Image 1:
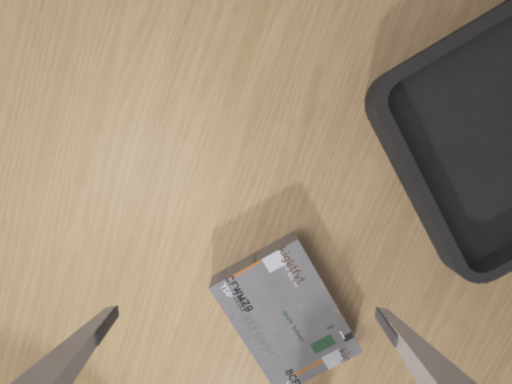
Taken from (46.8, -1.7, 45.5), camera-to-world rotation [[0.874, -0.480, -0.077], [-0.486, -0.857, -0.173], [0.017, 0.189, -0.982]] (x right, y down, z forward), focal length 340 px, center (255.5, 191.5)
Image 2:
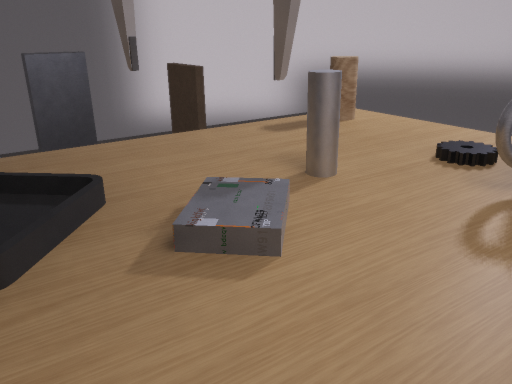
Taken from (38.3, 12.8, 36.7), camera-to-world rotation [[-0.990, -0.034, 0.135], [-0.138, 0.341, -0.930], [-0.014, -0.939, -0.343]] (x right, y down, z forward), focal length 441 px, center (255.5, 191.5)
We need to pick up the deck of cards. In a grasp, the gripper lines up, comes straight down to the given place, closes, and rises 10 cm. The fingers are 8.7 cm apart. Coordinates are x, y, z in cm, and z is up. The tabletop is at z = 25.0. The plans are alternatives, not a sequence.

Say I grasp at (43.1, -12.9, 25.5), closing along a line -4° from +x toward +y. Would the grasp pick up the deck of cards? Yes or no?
Yes

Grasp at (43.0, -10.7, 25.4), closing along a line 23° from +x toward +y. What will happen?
It's held firmly, and lifts cleanly.

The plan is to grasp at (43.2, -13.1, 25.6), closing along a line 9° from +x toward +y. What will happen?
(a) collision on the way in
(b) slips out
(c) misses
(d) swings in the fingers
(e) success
e

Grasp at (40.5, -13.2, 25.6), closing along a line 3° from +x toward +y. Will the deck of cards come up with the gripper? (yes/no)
no

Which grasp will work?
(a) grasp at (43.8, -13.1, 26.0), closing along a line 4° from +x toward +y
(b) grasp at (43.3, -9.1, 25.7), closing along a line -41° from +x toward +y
(a)

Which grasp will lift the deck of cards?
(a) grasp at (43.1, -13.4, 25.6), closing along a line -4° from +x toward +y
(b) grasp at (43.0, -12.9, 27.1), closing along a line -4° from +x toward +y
(a)

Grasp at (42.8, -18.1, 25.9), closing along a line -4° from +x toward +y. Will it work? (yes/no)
no

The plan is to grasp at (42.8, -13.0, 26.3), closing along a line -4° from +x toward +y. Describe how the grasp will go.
It's held firmly, and lifts cleanly.
